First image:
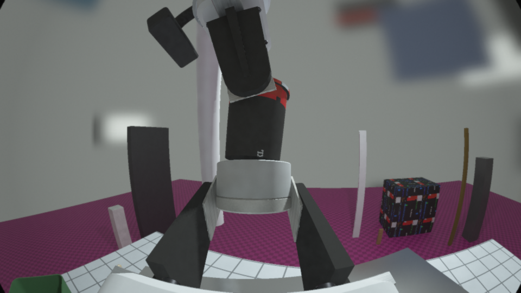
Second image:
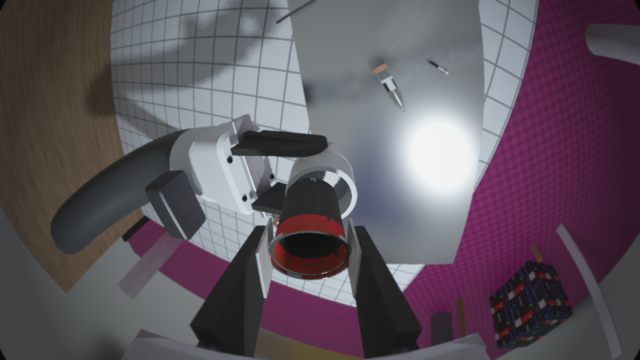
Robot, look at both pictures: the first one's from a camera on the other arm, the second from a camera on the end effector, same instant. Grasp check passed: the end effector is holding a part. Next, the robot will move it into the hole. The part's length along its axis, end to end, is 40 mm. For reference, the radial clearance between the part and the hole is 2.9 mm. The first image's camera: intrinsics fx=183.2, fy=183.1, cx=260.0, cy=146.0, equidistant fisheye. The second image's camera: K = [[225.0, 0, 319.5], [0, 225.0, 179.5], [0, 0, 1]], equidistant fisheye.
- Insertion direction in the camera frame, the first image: [-0.01, 0.98, -0.20]
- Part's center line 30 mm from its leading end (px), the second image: (310, 241)
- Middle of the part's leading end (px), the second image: (311, 199)
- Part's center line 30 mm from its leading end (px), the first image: (257, 107)

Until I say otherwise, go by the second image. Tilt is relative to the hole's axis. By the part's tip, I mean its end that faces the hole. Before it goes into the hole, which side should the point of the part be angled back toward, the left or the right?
It should be angled back toward the right.

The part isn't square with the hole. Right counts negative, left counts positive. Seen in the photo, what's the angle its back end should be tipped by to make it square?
3°

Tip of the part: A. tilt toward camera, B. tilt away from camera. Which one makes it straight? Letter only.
B

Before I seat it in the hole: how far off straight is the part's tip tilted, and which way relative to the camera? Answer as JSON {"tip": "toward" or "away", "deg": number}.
{"tip": "toward", "deg": 4}
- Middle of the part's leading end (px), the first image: (252, 160)
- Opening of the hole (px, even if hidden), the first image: (253, 164)
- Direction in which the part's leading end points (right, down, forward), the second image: [-0.02, -0.57, 0.82]
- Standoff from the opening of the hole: 1.3 mm
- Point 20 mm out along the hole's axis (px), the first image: (254, 128)

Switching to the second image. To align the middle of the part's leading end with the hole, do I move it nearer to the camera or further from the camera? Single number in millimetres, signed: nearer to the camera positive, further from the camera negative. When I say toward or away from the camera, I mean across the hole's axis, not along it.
0.5
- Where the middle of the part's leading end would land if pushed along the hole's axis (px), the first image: (252, 163)
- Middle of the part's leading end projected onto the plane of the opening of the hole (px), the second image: (311, 197)
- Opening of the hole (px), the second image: (321, 197)
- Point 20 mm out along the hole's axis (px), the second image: (320, 221)
